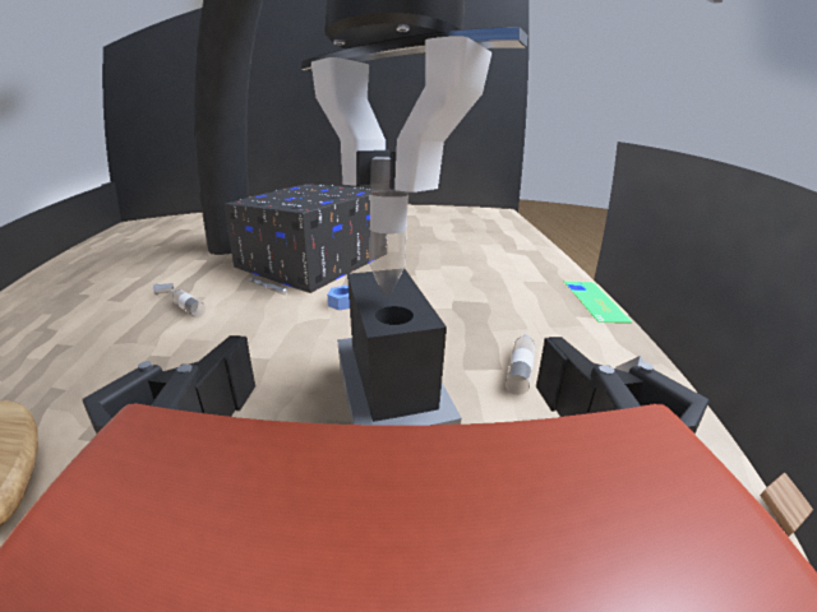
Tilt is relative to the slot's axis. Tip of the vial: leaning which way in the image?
Left
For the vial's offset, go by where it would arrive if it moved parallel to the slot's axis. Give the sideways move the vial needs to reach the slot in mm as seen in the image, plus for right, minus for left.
+3.7 mm
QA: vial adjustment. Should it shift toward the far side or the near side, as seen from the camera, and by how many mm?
Near side, 11.2 mm
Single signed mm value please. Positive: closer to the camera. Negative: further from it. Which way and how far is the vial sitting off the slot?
-11.2
